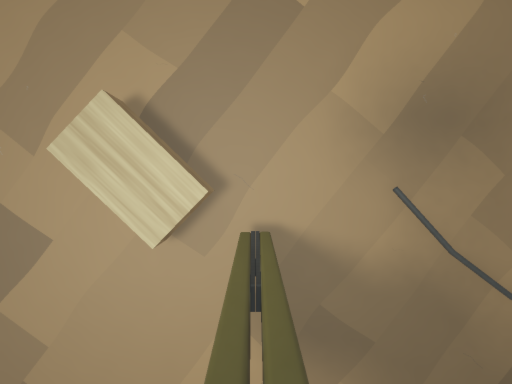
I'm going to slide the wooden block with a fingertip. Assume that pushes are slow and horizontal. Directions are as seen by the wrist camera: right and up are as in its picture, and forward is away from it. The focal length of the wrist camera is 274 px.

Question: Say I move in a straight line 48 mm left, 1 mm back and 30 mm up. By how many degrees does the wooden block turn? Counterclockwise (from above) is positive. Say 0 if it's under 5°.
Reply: 0
